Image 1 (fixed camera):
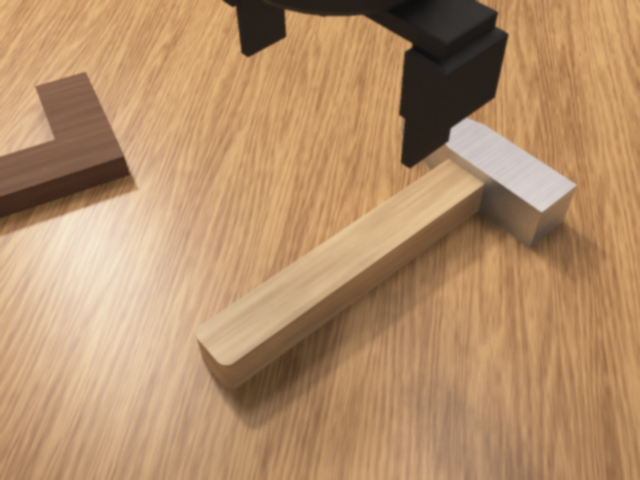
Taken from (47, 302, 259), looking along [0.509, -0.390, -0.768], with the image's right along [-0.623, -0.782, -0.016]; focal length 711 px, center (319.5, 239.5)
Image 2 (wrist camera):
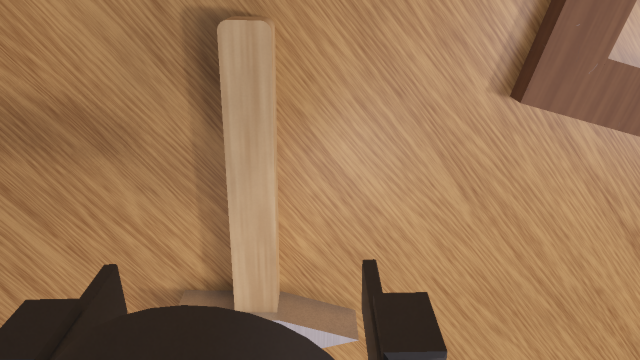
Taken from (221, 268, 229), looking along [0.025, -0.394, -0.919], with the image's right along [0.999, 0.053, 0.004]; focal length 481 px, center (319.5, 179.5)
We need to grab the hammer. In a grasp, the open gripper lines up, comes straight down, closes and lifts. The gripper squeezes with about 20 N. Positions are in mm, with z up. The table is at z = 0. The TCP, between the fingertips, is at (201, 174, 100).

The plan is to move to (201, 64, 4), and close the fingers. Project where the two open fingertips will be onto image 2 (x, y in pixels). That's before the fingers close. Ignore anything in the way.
(202, 345) and (331, 342)

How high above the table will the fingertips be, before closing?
4 mm

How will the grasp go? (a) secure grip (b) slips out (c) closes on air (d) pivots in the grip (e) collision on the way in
e

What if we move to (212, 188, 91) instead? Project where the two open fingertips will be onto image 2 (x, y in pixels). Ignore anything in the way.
(162, 237) and (395, 233)
